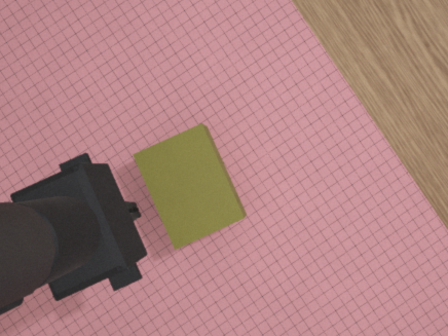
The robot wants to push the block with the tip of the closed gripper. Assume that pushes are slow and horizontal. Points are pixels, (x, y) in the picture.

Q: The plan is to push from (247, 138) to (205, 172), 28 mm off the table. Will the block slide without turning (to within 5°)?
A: Yes.
